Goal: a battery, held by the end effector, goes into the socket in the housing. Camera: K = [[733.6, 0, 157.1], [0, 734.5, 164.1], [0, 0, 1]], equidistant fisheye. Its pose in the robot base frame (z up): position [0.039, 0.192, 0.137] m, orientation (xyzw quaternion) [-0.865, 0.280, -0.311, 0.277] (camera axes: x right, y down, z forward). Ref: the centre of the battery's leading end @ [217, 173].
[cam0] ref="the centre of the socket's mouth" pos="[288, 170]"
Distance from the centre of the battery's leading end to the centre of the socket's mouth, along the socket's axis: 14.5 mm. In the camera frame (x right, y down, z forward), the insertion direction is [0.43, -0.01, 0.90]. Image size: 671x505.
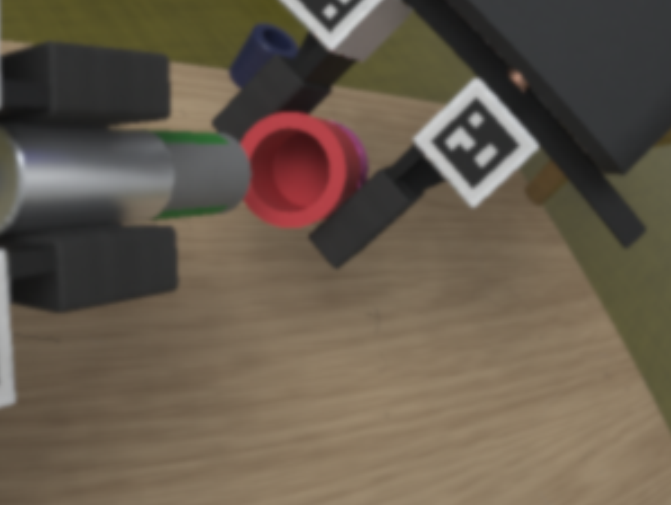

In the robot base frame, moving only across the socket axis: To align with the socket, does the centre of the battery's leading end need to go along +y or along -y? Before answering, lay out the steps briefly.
Move toward the bottom of the picture ≈ 0.1 mm, along [-0.29, -0.73, -0.62]
Move to the far side ≈ -9.1 mm, along [-0.31, 0.69, -0.66]
y: 0.1 × -0.73 + -9.1 × 0.69 = -6.4 mm
Final answer: -y
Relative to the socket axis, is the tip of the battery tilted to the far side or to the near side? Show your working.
If it were straight, the battery would be seen about 21° from end-on
It's seen about 35° from end-on
Its rear end leans 35 - 21 = 14° to the far side, so its tip points to the near side
Final answer: near side
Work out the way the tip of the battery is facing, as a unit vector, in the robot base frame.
[0.95, -0.18, -0.25]
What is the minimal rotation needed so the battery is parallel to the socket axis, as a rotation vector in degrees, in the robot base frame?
[5, 10, 10]
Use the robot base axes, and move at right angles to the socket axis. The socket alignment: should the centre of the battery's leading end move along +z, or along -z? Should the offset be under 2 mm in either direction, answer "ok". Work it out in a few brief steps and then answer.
Move toward the bottom of the picture ≈ 0.1 mm, along [-0.29, -0.73, -0.62]
Move to the far side ≈ -9.1 mm, along [-0.31, 0.69, -0.66]
z: 0.1 × -0.62 + -9.1 × -0.66 = 5.9 mm
Final answer: +z
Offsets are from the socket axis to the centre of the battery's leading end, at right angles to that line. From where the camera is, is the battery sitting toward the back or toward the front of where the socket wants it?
back
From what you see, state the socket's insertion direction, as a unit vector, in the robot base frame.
[0.91, 0.00, -0.42]
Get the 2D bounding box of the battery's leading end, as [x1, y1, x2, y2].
[185, 133, 251, 213]
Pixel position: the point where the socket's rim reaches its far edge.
[248, 172]
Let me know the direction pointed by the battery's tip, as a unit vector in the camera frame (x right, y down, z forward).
[0.64, 0.00, 0.77]
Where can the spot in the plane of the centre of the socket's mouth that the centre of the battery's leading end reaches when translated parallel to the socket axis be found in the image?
[243, 172]
